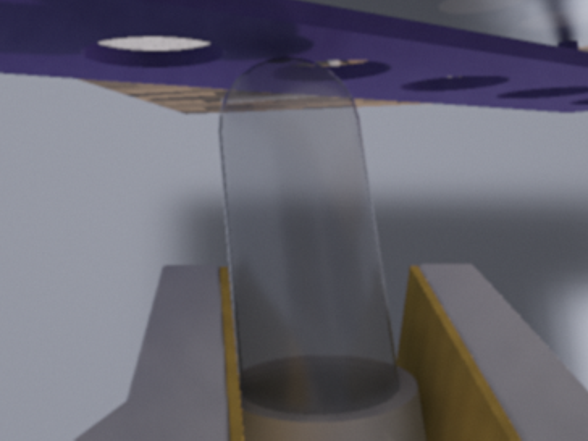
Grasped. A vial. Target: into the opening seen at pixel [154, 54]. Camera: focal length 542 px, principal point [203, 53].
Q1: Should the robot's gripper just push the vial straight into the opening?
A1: Not yet. Swing the vial's back end 4° left and 2° to the far side, pivoting on its leading end. Move the vial 15.7 mm left and 1.3 mm to the far side. Then push it straight in.
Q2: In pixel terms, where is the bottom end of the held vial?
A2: [279, 60]
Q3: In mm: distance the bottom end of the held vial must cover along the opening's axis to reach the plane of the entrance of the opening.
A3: 1.3 mm
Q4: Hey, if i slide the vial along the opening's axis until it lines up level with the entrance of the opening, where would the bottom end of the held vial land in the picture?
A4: [279, 49]
